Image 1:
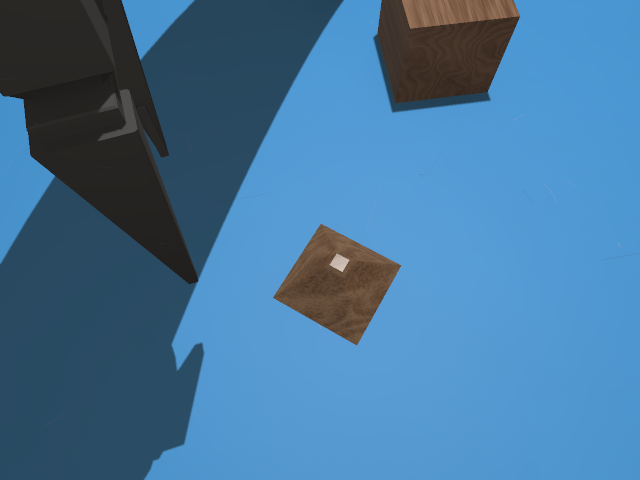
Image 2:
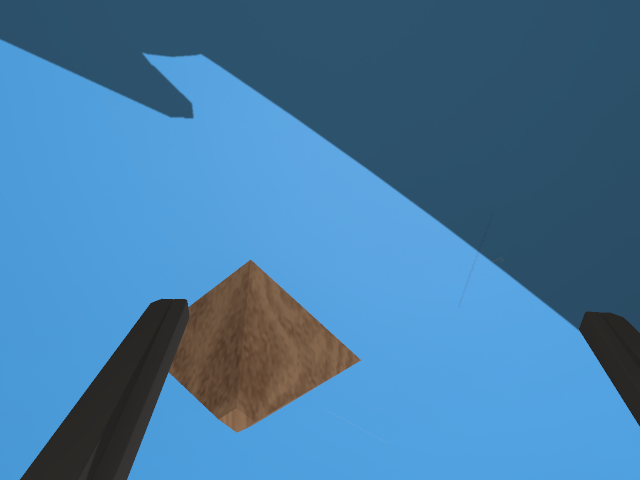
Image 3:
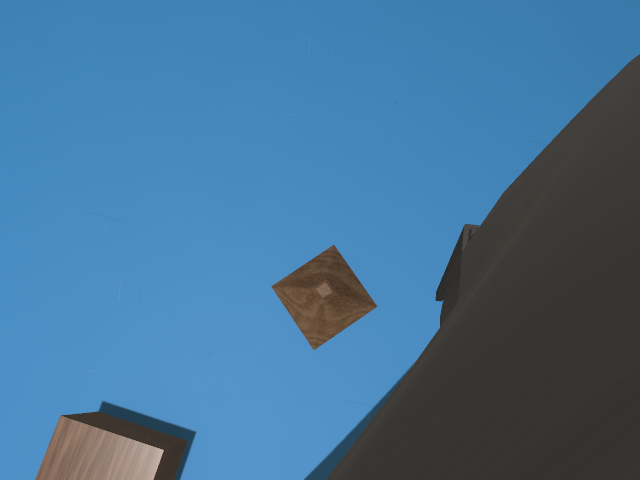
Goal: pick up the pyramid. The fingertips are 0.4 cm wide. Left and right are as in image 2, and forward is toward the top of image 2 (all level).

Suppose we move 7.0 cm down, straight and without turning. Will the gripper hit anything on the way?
Yes
